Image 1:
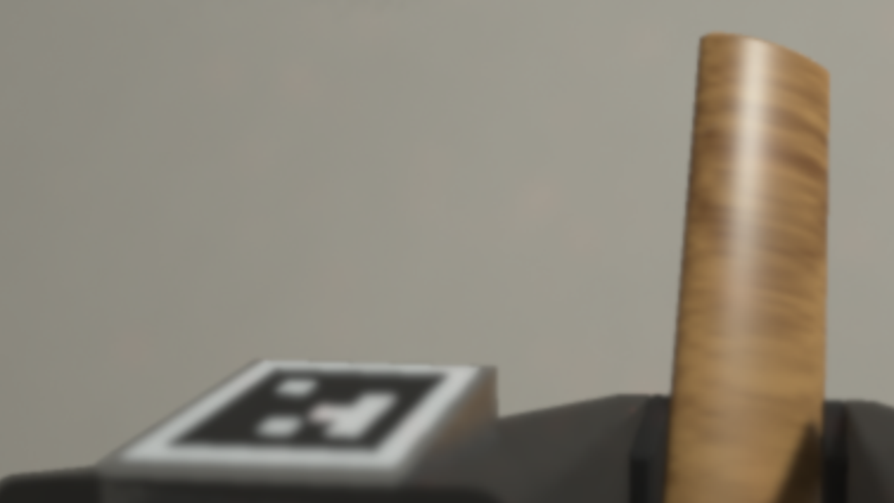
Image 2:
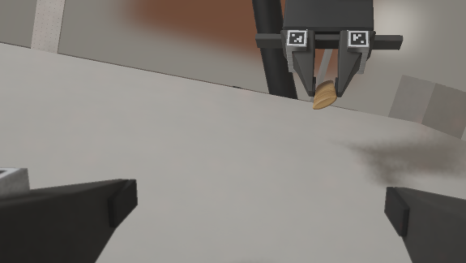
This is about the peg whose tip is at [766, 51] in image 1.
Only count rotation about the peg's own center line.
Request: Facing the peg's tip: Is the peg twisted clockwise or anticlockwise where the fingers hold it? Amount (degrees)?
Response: Anticlockwise, 27°

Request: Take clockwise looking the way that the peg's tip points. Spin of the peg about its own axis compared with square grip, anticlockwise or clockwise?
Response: Clockwise
